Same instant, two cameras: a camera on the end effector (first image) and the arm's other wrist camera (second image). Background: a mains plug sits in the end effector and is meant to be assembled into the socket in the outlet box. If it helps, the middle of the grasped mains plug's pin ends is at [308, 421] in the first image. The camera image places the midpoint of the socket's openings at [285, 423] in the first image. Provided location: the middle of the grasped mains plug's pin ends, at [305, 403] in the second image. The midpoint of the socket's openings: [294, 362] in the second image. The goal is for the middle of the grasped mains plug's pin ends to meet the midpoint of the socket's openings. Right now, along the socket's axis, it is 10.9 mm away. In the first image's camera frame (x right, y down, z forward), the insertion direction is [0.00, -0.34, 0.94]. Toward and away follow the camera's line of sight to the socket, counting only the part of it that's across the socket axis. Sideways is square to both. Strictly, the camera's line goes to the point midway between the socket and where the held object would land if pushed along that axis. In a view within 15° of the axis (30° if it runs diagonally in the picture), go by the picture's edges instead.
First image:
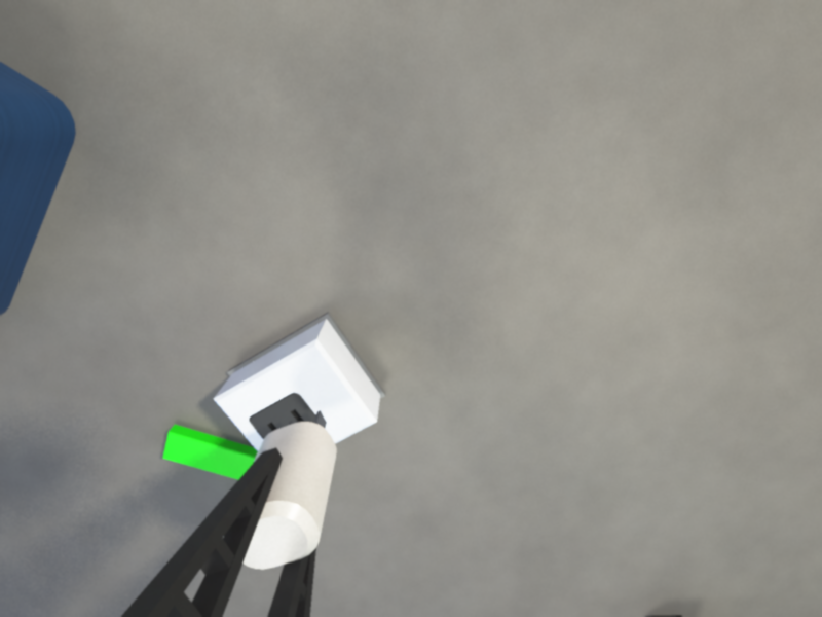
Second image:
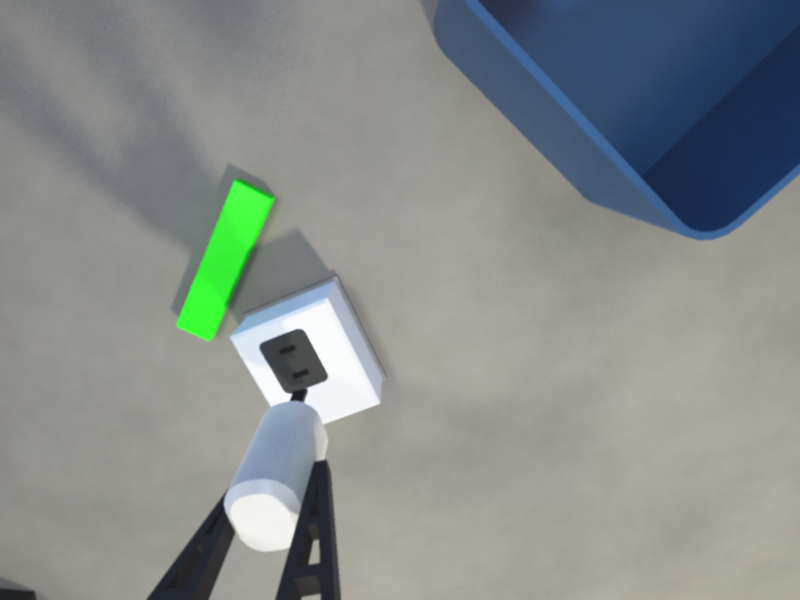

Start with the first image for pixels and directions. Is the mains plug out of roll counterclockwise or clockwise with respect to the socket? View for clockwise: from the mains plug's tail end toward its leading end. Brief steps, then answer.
Across its leading end, its midline runs from [292, 426] to [323, 415]
Matched to the socket, that would run from [294, 429] to [322, 413]
So it's rolled about 10° clockwise
Final answer: clockwise

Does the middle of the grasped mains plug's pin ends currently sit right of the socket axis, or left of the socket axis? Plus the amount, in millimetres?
8.5 mm right

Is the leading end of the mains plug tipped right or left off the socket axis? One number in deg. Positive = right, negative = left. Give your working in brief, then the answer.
Leading end at [308, 421]
50 mm back along its center line: [279, 510]
If it were straight, that would be at [275, 510]
The difference has a component of 3.8 px right
At about 3.17 px/mm, that's 3.8 / 3.17 = 1.2 mm
Its tail end leans asin(1.2 / 50) = 1° that way, so its leading end points left
Final answer: -1

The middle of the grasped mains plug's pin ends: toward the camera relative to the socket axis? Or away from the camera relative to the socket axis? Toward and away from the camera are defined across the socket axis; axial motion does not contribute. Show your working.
The first image: leading end at [308, 421], socket at [285, 423]
The second image: leading end at [305, 403], socket at [294, 362]
Let g be the gap along the axis, d the offset away from the first image's camera, and s the offset to the right in the first image
s ≈ 8.5 mm
In the first image it looks -3.9 mm out along the axis: 0.59 g + 0.81 d - 0.03 s = -3.9
In the second image it looks 11.6 mm across the axis (right is positive): -1.0 d - 0.09 s = 11.6
Solving: g = 10.8 mm, d = -12.4 mm
Final answer: toward
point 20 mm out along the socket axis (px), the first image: [273, 451]
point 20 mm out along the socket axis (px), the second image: [283, 385]
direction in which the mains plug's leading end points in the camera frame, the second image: [0.01, -0.36, 0.93]
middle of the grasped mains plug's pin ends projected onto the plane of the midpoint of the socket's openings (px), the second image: [310, 389]
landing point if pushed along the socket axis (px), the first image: [313, 407]

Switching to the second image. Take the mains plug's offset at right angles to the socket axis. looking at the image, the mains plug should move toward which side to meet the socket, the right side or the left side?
the left side

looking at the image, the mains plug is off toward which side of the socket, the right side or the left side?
the right side
